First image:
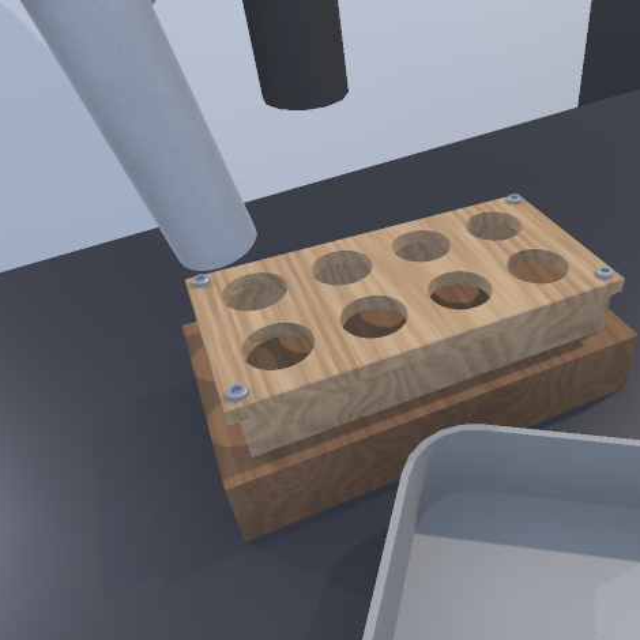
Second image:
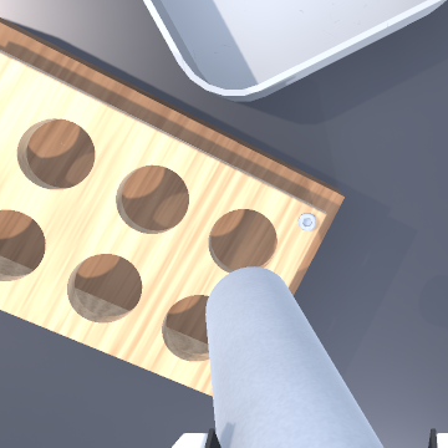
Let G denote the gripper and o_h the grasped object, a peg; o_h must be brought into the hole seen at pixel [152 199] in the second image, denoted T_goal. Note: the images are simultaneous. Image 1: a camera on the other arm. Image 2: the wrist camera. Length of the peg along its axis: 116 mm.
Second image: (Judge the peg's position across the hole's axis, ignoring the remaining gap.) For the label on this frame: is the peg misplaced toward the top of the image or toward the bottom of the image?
Bottom

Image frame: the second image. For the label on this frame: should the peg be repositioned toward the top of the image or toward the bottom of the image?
Top

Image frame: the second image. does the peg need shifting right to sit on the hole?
no

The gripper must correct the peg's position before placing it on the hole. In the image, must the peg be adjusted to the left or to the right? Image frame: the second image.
To the left

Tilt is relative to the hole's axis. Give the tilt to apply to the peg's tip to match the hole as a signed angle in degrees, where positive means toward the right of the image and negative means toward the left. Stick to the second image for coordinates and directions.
+10.8°

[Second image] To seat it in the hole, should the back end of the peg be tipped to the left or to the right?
left
